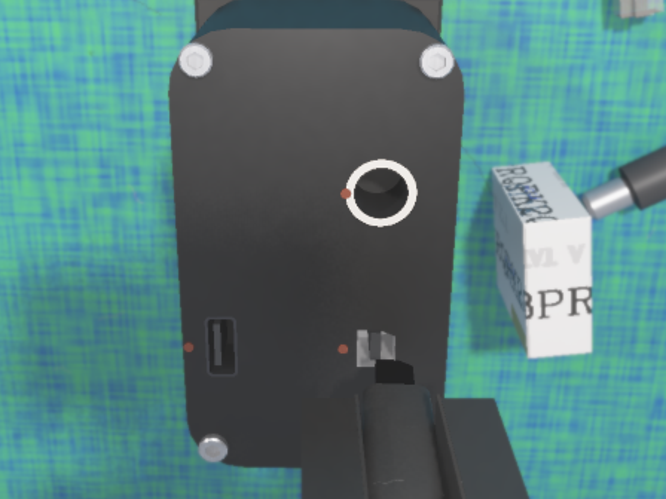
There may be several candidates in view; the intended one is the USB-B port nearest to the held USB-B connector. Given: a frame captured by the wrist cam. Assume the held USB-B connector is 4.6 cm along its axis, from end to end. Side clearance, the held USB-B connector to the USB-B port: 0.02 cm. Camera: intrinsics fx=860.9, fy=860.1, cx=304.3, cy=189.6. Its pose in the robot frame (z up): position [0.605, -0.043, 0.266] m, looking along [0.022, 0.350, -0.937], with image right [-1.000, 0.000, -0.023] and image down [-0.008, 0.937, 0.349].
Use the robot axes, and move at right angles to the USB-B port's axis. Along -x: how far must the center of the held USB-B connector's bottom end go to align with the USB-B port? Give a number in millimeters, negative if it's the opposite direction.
-3.0
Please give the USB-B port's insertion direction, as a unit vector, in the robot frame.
[0.00, 0.00, -1.00]
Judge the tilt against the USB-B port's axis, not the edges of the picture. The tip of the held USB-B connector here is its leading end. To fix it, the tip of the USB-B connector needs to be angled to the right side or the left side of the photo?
It needs to be angled to the left side.
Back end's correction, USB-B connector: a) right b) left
a
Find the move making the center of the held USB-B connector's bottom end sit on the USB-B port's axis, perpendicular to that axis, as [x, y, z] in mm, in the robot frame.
[3.0, -1.6, 0.0]
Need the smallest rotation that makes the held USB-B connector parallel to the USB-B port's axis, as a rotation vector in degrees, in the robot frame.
[-1, -2, 0]
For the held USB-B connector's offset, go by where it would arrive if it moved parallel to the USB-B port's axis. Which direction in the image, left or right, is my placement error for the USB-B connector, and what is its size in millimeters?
Right, 2.8 mm
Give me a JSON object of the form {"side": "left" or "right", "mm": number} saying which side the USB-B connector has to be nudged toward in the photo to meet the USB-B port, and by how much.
{"side": "left", "mm": 2.8}
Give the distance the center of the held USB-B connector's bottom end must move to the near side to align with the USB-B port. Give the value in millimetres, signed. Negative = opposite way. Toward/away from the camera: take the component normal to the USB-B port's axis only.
2.0
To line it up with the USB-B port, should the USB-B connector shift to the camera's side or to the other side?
the camera's side
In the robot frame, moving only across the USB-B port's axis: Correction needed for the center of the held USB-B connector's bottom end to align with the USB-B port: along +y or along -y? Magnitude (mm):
1.6 mm -y
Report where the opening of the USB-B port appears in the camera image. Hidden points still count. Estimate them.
(375, 348)
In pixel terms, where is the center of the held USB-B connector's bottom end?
(393, 377)
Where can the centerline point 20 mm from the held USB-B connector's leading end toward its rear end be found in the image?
(397, 438)
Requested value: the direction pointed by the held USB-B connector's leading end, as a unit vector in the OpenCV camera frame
[0.06, -0.33, 0.94]
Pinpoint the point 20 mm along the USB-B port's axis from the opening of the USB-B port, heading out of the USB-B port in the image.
(381, 406)
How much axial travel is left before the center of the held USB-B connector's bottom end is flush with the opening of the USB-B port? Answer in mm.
7.8 mm
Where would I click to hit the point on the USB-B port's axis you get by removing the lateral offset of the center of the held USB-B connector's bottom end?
(378, 369)
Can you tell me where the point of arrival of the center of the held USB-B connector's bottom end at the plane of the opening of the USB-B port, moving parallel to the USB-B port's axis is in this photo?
(390, 355)
